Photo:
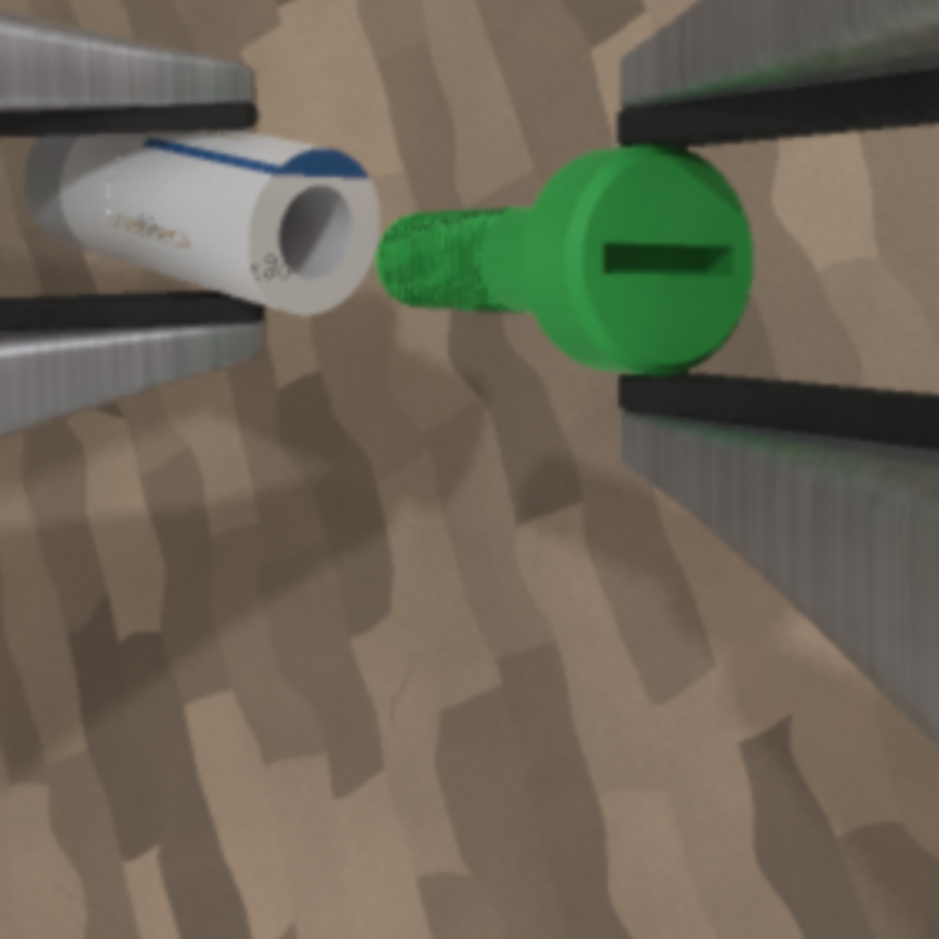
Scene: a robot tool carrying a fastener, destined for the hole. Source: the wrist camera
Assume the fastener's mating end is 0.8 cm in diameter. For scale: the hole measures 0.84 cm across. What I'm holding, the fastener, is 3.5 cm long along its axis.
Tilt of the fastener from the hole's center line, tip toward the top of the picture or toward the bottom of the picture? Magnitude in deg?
7° down

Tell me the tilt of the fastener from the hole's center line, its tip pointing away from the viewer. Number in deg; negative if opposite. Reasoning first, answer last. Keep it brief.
Tip at (416, 260)
30 mm back along its center line: (622, 259)
If it were straight, that would be at (703, 333)
The difference has a component of 78.8 px toward the viewer
At about 8.82 px/mm, that's 78.8 / 8.82 = 8.9 mm
Its tail end leans asin(8.9 / 30) = 17° that way, so its tip points away from the viewer
Answer: +17

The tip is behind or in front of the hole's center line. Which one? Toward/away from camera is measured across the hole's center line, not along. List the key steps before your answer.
Tip at (416, 260), hole at (316, 232)
Gap along the axis ≈ 14.5 mm
Pushed straight in, it lands at (305, 232)
Its miss has a component of 11.1 px toward the viewer
Scale that way ≈ 8.62 px/mm
Offset = 11.1 / 8.62 = 1.3 mm
Answer: in front

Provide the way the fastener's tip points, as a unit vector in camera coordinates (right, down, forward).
[-0.52, 0.03, 0.85]

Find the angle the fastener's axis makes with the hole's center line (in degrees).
19
